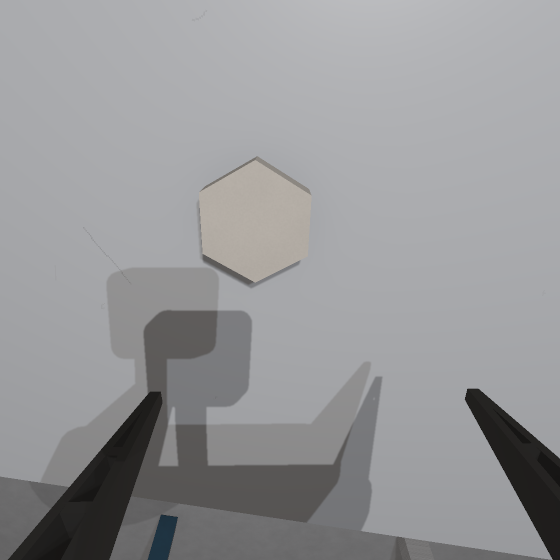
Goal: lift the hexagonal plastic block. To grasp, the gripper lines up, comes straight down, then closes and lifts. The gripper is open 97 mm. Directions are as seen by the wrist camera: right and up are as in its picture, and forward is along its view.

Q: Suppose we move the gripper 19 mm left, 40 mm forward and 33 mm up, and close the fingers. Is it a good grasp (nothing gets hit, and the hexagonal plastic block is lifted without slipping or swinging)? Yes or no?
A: No
